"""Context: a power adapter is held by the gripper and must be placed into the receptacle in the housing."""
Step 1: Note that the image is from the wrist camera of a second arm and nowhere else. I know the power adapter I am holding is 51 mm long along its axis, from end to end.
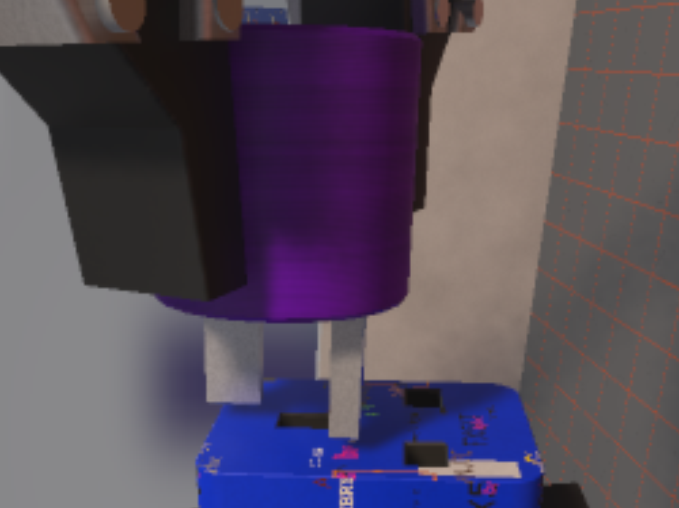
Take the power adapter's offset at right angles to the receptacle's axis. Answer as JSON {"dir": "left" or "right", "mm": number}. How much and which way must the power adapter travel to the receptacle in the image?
{"dir": "right", "mm": 11.3}
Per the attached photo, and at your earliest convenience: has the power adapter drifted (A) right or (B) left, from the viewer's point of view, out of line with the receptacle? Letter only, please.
B
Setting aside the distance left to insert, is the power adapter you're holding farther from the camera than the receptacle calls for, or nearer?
Farther
